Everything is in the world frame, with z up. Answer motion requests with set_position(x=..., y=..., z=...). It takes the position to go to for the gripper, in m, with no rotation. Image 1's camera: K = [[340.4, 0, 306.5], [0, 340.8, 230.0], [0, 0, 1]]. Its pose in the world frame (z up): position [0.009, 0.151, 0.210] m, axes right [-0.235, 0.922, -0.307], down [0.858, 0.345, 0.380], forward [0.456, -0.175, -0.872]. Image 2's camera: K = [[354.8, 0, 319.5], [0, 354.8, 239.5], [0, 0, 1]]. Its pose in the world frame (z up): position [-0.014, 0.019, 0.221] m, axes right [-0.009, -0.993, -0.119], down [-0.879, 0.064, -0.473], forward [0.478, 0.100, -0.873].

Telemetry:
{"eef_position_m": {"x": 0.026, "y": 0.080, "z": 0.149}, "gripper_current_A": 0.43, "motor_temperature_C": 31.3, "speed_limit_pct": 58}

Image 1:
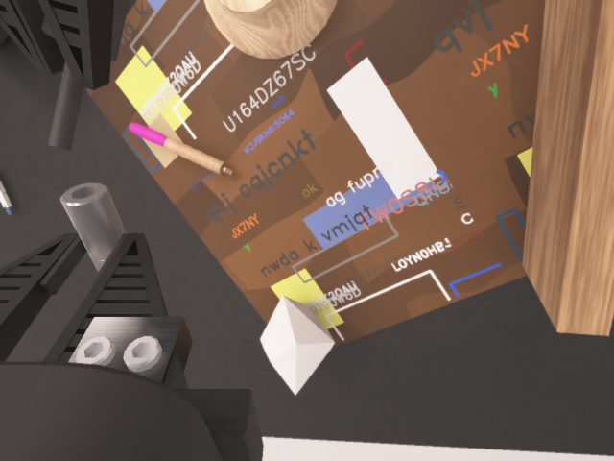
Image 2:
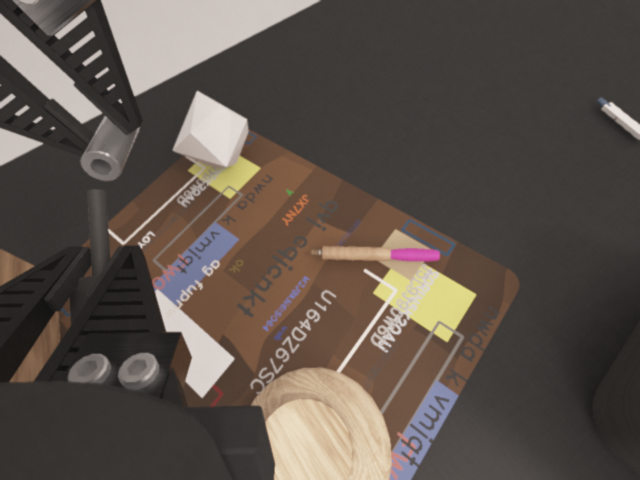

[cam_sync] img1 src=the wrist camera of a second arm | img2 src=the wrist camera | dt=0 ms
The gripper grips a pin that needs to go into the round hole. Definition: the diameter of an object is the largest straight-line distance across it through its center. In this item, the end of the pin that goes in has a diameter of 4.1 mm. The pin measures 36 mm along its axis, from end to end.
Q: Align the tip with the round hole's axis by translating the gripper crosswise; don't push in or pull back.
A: set_position(x=0.026, y=0.082, z=0.149)
